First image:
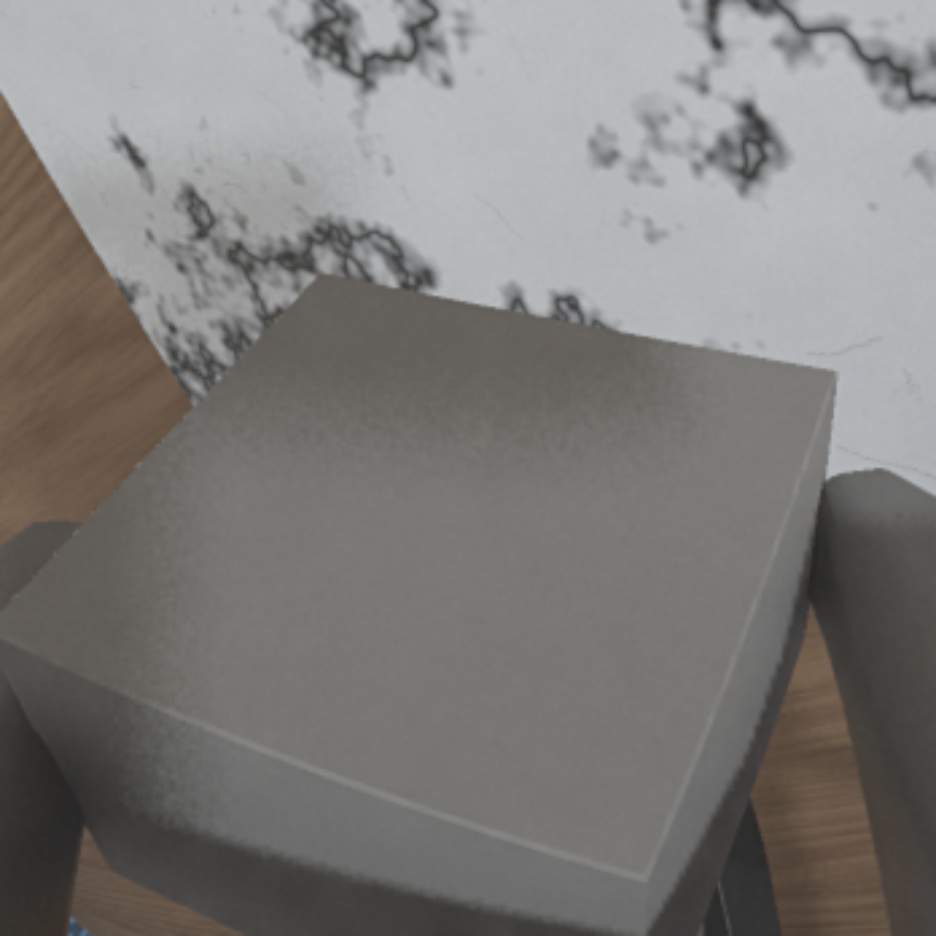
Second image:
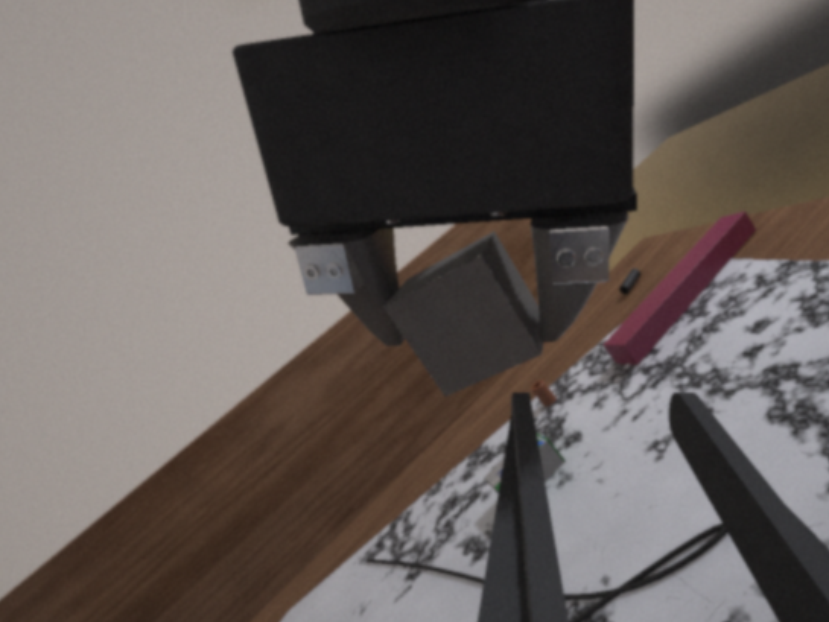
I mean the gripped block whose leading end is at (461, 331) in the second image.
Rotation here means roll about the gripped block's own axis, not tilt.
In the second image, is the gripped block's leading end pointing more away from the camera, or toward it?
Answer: Toward
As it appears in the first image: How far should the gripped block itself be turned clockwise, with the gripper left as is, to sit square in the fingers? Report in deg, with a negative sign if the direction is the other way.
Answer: -25
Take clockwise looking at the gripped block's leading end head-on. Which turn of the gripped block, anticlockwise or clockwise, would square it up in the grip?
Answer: Clockwise
